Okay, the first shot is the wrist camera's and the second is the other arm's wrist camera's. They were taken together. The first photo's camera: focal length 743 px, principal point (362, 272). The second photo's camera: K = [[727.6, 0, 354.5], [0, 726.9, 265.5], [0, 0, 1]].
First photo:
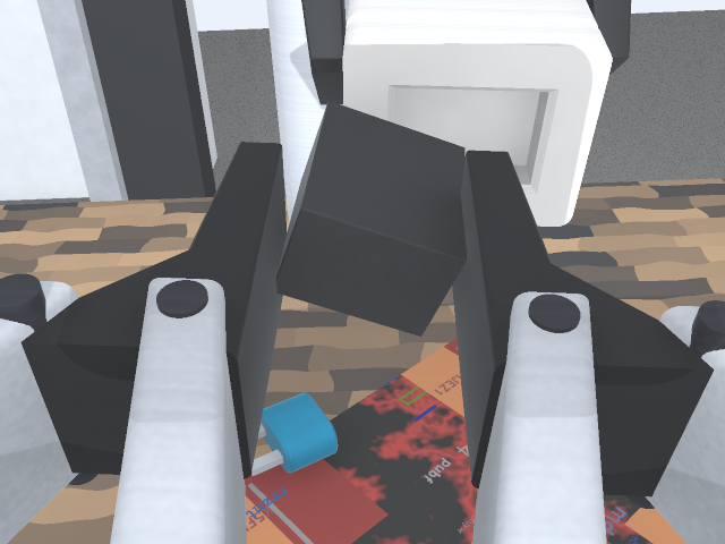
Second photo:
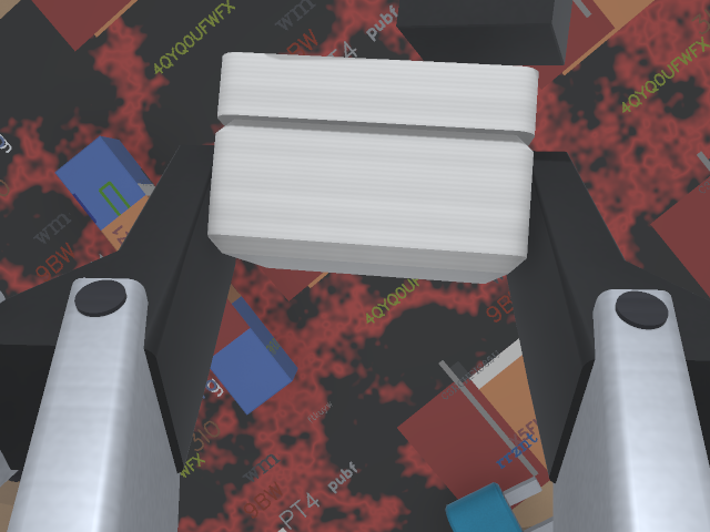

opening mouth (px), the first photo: (466, 142)
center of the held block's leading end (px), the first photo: (380, 163)
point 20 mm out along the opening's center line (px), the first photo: (477, 223)
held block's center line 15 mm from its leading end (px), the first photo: (372, 227)
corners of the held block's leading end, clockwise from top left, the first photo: (328, 99), (465, 146), (427, 221), (301, 179)
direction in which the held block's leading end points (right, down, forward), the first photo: [0.09, -0.67, 0.74]
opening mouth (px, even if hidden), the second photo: (382, 99)
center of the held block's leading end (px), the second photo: (482, 47)
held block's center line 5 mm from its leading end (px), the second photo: (487, 12)
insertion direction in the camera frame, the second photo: [-0.08, 1.00, -0.06]
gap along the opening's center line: 0.0078 m
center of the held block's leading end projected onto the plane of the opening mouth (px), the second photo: (478, 102)
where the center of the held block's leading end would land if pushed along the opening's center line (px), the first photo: (381, 135)

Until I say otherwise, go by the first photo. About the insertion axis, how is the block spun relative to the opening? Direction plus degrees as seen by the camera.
CW 18°

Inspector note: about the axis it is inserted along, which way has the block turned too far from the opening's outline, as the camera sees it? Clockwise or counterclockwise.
clockwise

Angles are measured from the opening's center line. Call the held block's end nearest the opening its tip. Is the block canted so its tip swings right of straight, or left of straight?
Right

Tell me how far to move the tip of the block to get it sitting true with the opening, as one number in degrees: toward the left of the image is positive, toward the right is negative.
3°

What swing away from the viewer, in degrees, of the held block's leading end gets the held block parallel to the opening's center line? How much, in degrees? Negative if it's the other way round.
-1

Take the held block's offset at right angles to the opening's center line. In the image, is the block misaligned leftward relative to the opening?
Yes

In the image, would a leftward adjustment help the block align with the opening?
No

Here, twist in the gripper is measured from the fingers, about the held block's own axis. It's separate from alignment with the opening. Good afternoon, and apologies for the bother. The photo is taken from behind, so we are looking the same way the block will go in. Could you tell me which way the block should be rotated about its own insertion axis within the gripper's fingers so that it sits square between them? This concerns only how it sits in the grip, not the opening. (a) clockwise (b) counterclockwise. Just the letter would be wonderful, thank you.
b

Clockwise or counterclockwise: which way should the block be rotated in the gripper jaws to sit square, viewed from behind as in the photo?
Counterclockwise

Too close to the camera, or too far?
Too close.

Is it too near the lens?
Yes
